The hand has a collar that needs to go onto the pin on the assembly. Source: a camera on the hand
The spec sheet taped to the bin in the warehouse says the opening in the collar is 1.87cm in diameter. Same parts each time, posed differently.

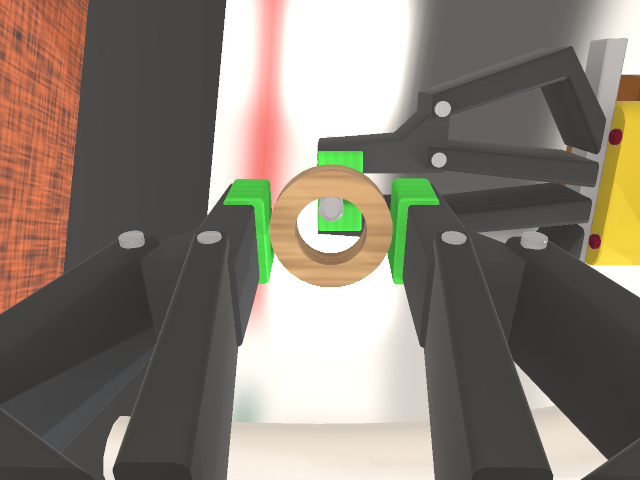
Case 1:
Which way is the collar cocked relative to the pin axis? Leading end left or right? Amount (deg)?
0 degrees
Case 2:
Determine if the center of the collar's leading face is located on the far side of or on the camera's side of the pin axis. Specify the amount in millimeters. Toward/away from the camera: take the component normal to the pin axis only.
2 mm to the far side

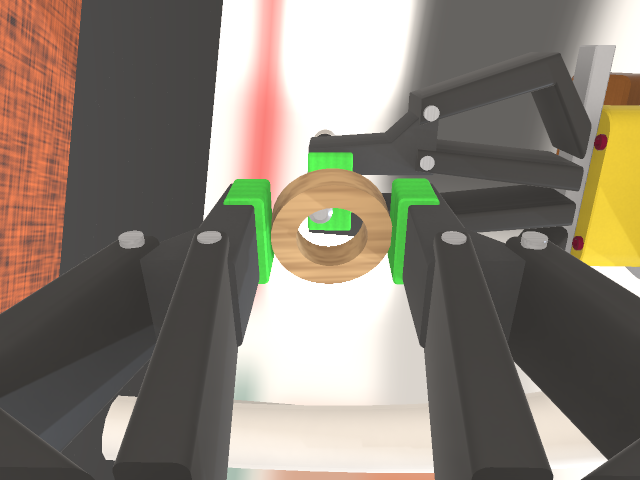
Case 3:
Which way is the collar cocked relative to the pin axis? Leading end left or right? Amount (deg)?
5 degrees left
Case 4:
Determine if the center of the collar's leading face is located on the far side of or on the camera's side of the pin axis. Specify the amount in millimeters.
0 mm

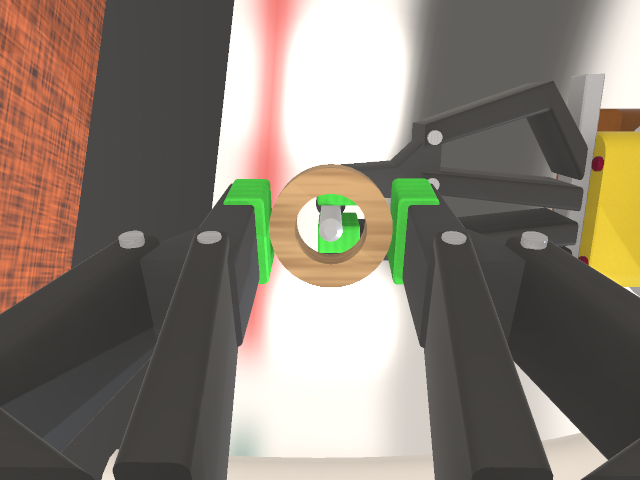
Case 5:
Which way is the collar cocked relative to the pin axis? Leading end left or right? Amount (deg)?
0 degrees
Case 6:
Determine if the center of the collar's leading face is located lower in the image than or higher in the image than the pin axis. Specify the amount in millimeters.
5 mm higher

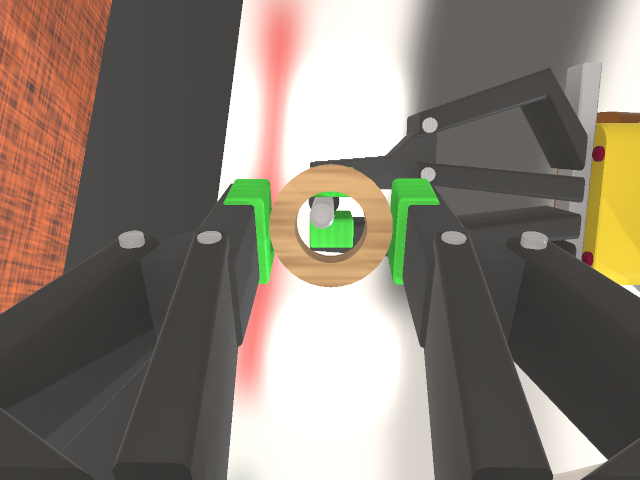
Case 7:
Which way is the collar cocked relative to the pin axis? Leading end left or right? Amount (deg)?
0 degrees
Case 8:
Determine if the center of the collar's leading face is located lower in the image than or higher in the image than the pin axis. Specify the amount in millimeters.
1 mm lower

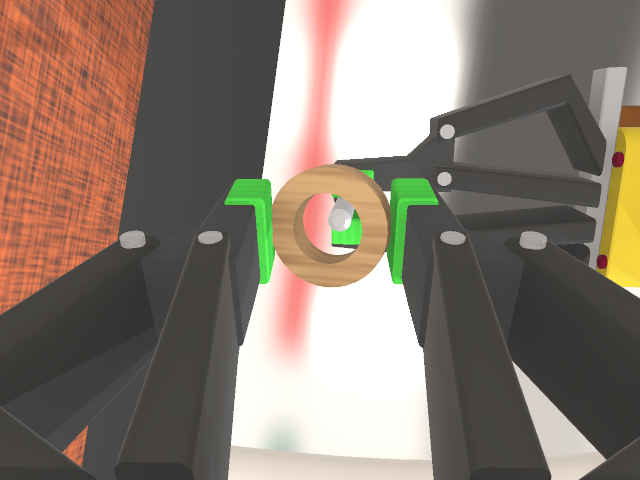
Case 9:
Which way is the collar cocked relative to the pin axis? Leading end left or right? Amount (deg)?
10 degrees right
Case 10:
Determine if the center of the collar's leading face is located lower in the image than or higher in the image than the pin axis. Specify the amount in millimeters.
3 mm higher

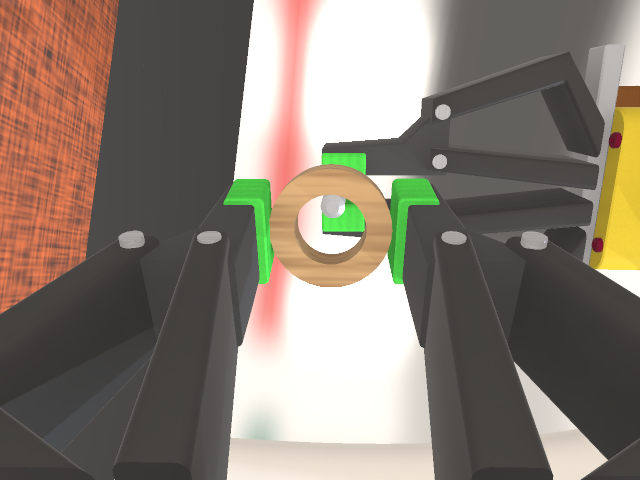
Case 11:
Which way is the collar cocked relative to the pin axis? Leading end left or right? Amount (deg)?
0 degrees
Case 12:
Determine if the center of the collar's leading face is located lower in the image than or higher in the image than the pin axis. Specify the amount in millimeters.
2 mm lower

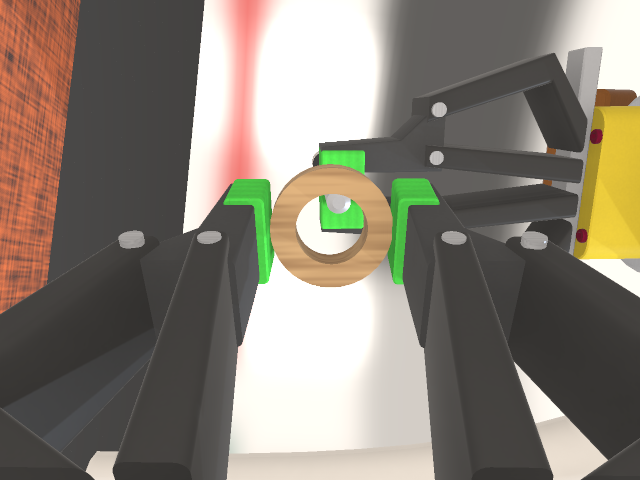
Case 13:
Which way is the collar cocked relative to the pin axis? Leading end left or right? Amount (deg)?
0 degrees
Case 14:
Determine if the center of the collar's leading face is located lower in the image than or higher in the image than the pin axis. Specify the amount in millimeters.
4 mm lower

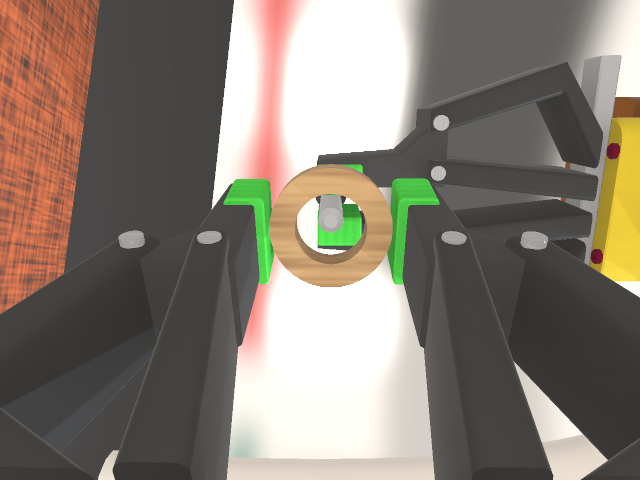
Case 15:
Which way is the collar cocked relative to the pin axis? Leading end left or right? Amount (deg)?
0 degrees
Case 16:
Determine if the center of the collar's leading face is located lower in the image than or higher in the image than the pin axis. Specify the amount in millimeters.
0 mm
